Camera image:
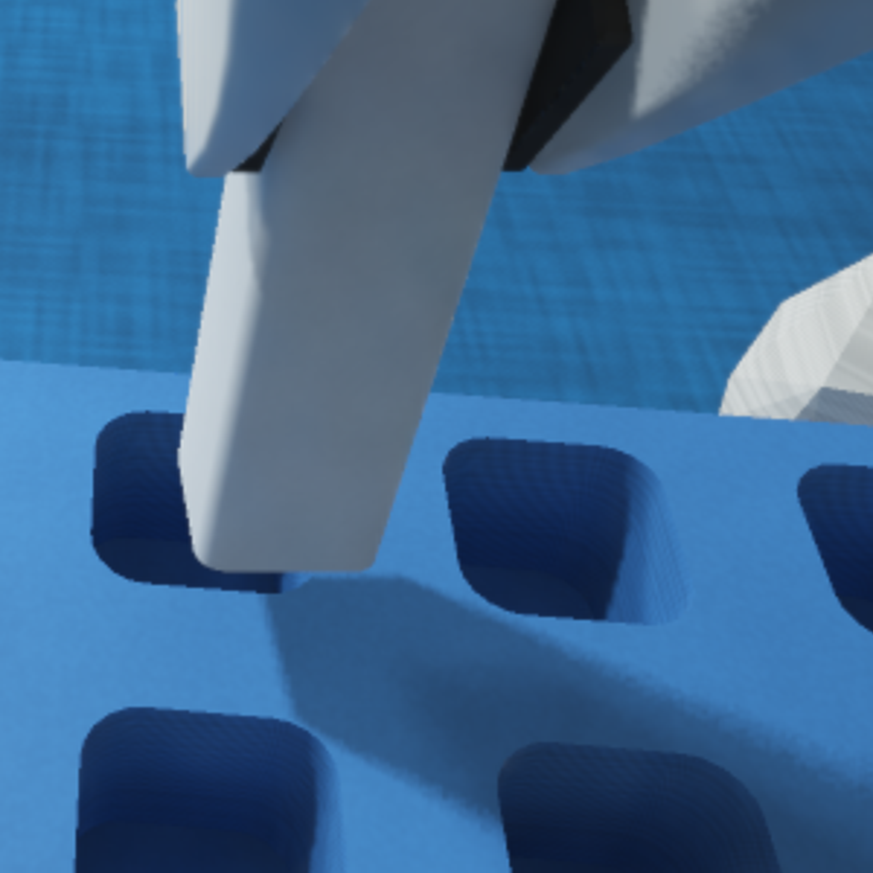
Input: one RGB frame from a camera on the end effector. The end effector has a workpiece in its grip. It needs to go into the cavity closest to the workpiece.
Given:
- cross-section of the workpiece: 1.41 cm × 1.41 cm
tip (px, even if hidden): (272, 509)
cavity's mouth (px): (203, 497)
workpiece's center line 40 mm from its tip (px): (382, 55)
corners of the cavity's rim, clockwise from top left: (96, 407), (308, 423), (323, 598), (88, 579)
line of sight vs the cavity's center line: 40 degrees
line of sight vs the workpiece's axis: 45 degrees
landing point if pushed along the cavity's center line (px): (251, 588)
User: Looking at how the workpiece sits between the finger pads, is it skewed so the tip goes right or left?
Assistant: left
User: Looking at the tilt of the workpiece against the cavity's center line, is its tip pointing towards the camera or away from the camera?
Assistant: towards
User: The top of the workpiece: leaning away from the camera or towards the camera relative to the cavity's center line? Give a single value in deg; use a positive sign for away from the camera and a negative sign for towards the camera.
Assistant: 5
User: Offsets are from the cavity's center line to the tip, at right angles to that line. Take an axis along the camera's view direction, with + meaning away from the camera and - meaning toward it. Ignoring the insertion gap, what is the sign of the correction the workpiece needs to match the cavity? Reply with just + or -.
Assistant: +
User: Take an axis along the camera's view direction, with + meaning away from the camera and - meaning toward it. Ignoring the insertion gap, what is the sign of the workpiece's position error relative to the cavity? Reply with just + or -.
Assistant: -
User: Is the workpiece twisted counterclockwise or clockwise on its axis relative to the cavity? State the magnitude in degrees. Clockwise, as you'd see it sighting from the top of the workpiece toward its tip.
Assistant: counterclockwise, 6 degrees
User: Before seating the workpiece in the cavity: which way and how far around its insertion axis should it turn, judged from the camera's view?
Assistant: clockwise 6°
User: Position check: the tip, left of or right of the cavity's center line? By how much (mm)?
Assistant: right, 5.8 mm
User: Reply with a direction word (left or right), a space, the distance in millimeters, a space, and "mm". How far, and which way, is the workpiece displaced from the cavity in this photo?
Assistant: right 5.8 mm
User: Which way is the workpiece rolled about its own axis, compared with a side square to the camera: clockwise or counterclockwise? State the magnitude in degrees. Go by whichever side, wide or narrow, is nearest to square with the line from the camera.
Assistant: counterclockwise, 19 degrees
